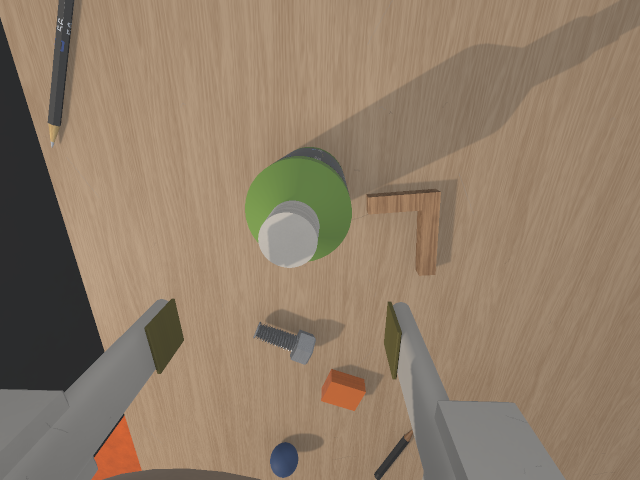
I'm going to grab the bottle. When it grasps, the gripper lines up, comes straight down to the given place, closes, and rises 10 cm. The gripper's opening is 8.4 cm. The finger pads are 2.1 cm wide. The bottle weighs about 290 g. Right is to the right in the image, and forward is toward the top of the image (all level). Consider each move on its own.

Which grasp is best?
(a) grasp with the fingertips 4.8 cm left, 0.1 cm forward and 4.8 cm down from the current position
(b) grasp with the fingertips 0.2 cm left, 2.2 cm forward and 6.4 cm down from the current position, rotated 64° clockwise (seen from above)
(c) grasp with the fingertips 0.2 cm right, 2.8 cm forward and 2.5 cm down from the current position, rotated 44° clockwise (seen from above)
(b)

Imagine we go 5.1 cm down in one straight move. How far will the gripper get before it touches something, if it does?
All the way

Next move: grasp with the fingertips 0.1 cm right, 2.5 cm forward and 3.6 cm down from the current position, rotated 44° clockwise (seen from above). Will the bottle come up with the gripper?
Yes

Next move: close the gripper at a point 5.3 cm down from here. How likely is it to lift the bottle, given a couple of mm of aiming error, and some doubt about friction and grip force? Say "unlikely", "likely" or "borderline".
unlikely

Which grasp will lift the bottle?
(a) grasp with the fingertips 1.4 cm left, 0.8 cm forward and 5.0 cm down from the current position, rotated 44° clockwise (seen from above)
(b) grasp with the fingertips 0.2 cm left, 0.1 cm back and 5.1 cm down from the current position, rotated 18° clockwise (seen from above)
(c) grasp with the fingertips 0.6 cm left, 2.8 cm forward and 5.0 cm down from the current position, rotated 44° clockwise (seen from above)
(c)

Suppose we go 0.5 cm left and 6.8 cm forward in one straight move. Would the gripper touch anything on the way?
No

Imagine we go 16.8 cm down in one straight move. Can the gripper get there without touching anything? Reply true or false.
false

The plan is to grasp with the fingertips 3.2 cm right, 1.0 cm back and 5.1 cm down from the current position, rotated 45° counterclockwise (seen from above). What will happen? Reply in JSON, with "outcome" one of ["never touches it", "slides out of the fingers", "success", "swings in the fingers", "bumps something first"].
{"outcome": "never touches it"}

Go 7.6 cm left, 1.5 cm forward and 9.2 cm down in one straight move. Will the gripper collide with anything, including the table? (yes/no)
yes

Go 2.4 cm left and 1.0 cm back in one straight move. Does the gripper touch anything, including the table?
No.

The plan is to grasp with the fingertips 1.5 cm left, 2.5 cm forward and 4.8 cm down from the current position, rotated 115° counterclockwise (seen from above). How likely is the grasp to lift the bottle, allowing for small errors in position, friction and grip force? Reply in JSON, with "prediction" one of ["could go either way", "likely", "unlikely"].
{"prediction": "could go either way"}
